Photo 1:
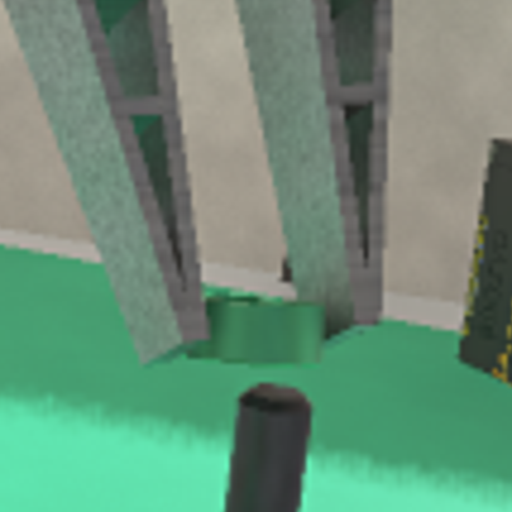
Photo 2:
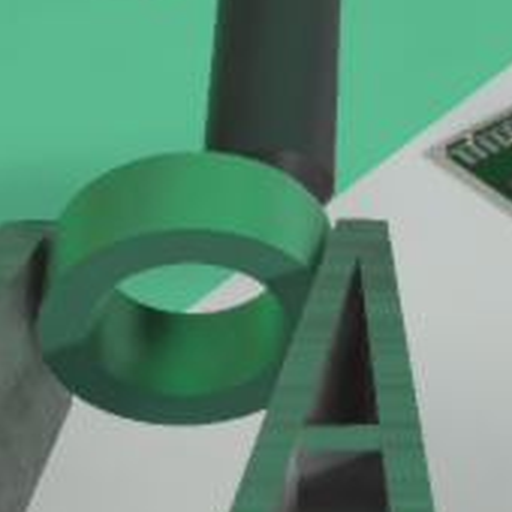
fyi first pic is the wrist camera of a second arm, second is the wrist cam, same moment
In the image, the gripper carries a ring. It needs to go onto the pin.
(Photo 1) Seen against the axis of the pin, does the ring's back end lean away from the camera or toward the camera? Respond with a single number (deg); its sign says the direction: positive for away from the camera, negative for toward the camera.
11
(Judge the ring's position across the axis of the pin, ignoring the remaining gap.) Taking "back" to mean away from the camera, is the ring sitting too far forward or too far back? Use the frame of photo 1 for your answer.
too far forward
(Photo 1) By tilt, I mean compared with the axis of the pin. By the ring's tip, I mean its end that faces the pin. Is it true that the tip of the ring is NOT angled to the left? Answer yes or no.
yes
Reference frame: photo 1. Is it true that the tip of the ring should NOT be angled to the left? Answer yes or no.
no
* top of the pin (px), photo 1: (277, 391)
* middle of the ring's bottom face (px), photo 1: (243, 358)
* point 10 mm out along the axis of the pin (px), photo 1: (286, 319)
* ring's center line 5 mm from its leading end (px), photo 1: (247, 320)
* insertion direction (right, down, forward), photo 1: [-0.09, 0.95, 0.30]
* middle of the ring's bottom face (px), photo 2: (194, 249)
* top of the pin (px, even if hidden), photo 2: (266, 204)
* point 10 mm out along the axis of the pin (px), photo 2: (258, 322)
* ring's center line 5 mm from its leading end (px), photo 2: (190, 301)
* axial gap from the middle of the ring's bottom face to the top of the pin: 4.3 mm
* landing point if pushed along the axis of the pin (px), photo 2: (199, 199)
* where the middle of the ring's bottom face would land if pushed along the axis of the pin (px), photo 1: (240, 389)
